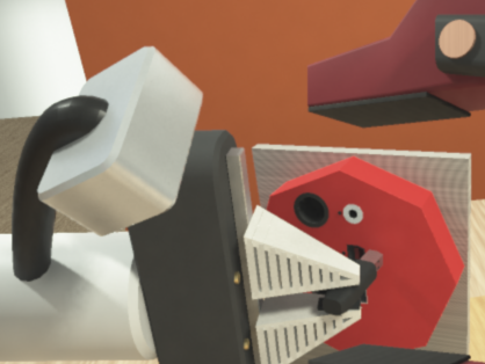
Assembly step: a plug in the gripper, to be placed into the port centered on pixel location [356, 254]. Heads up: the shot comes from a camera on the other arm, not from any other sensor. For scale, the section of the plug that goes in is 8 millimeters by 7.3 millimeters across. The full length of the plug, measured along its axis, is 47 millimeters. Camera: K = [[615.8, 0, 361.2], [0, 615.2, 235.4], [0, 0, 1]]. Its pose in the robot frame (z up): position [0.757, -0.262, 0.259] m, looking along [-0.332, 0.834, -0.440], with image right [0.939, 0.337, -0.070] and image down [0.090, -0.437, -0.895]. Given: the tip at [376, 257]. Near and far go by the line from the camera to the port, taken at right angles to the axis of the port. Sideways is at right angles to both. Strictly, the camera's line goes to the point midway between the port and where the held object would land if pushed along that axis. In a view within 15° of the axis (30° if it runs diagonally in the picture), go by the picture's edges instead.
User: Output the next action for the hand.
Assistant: Swing the plug's rear end 4.7° right and 3.3° closer to the camera, pivoting on its tip. Twist it 2.3° counterclockwise, as seen from its rear end. Move the plug 9.1 mm left and 6.3 mm farther from the camera. Then push it straight in.
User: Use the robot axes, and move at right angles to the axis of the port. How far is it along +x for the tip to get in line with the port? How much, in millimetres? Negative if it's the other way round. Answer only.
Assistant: -11.1
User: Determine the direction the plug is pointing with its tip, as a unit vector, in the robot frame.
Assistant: [0.10, 0.99, 0.00]
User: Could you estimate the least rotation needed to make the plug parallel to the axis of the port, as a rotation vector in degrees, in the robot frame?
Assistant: [0, 0, 6]
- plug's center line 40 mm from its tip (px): [338, 299]
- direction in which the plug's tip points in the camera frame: [0.43, -0.43, 0.80]
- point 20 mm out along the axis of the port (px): [341, 273]
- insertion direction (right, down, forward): [0.34, -0.44, 0.83]
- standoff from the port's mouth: 1.6 mm
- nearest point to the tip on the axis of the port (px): [355, 255]
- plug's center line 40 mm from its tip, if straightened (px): [347, 300]
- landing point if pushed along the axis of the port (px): [377, 256]
